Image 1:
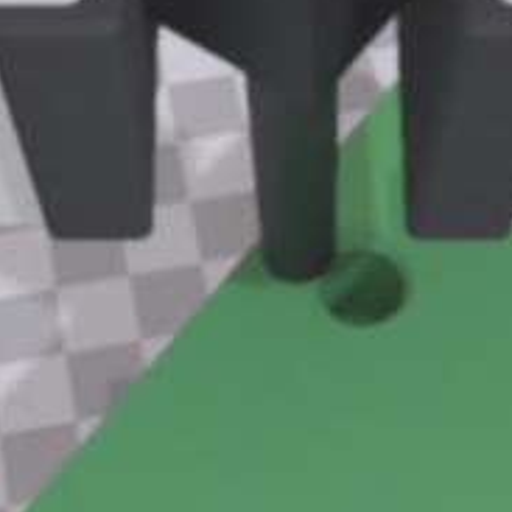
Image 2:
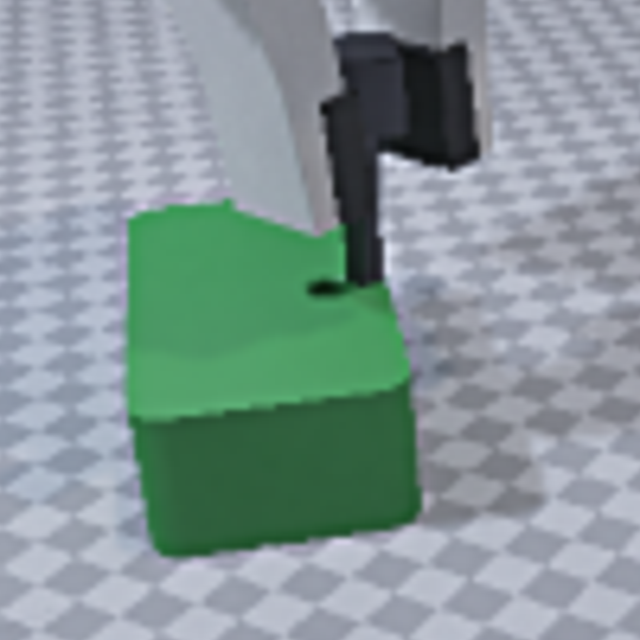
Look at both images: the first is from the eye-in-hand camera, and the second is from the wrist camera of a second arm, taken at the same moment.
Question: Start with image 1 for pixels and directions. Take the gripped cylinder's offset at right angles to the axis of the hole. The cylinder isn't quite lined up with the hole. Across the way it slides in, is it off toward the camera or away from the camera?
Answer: away
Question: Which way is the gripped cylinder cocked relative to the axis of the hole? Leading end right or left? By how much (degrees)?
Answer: 3° right
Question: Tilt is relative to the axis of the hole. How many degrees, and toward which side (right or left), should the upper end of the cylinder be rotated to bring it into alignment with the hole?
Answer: 3° to the right
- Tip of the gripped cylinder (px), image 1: (299, 250)
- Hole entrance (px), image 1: (361, 281)
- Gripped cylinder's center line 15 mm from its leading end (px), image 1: (293, 129)
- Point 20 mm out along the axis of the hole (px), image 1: (383, 122)
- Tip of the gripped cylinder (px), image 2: (364, 278)
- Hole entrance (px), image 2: (330, 286)
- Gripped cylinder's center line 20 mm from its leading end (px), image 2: (360, 167)
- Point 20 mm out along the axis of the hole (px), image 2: (318, 176)
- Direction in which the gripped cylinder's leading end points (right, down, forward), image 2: [-0.01, 0.87, 0.49]
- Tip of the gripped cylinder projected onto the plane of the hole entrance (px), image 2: (364, 279)
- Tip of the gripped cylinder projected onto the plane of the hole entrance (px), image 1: (298, 253)
